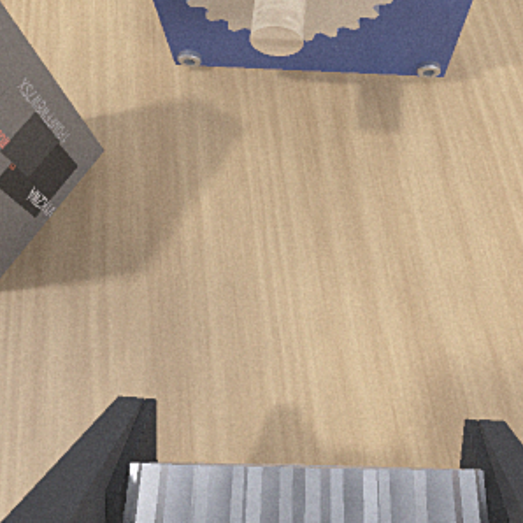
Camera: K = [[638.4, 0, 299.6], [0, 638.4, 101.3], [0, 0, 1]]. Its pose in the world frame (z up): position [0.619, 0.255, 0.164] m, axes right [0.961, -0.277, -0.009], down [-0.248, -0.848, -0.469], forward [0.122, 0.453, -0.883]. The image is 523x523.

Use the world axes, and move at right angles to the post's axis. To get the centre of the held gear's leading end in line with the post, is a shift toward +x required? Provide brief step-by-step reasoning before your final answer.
Move to the right ≈ -10.2 mm, along [0.94, -0.33, -0.05]
Move away from the viewer ≈ 0.5 mm, along [-0.04, 0.02, -1.00]
x: -10.2 × 0.94 + 0.5 × -0.04 = -9.6 mm
=> no
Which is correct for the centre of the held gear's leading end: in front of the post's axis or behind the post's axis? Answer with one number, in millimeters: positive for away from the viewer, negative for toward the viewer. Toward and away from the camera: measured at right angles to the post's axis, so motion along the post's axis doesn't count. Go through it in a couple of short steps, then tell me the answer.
Leading end at (305, 465), post at (276, 41)
Gap along the axis ≈ 75.9 mm
Pushed straight on, it lands at (325, 43)
Its miss has a component of 1.4 px toward the viewer
Scale that way ≈ 2.66 px/mm
Offset = 1.4 / 2.66 = 0.5 mm
=> -0.5
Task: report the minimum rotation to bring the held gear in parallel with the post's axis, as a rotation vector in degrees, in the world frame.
[1, 0, -2]
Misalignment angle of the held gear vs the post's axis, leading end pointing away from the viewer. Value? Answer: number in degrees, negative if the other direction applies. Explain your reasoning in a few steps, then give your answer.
If it were straight, the held gear would be seen about 92° from end-on
It's seen about 90° from end-on
Its rear end leans 92 - 90 = 2° toward the viewer, so its leading end points away from the viewer
=> 2
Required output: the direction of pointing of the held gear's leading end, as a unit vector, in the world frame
[0.29, 0.96, -0.02]
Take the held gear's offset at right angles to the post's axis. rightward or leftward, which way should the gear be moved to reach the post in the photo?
leftward
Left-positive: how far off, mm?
-10.2 mm
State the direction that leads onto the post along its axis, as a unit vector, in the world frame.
[0.33, 0.94, 0.00]
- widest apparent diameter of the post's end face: 53 px
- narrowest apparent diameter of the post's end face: 29 px
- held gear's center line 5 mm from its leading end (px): (305, 505)
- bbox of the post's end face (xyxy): [250, 26, 303, 55]
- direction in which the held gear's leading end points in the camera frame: [0.02, -0.87, 0.49]
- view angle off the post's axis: 57°
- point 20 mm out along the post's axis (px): (268, 128)
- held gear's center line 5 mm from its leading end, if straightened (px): (304, 504)
